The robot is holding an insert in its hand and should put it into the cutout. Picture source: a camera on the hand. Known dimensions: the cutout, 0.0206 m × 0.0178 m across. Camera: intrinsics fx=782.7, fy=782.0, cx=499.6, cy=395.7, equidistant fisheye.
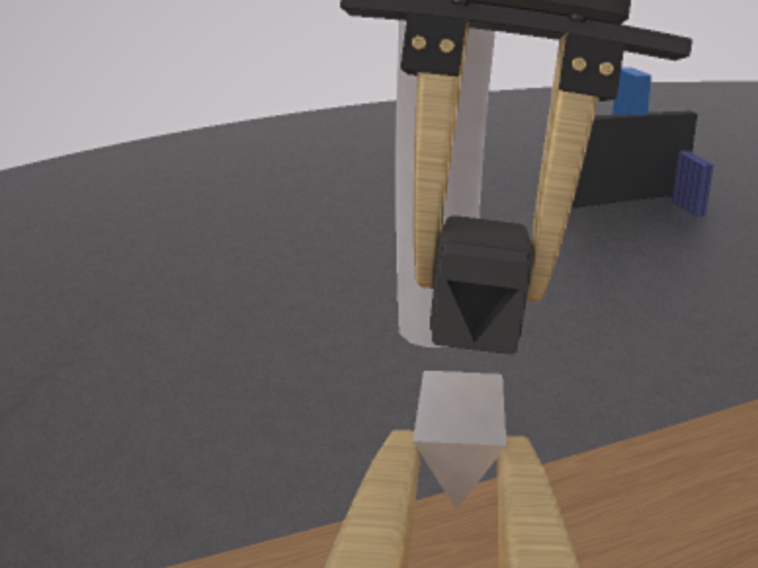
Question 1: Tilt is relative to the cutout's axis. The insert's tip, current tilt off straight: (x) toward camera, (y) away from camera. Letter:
x
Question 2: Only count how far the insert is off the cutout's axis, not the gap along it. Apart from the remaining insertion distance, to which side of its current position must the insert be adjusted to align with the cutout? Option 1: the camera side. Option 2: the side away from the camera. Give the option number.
1
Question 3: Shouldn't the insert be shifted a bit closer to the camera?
Yes
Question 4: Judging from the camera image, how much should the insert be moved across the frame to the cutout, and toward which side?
3.3 mm toward the right
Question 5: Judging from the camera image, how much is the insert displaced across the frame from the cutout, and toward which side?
3.3 mm toward the left
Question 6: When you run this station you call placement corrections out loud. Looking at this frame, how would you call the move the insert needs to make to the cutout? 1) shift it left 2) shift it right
2
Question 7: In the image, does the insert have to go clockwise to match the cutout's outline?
Yes.
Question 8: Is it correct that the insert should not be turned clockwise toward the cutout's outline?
No
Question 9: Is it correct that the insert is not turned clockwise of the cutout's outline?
Yes
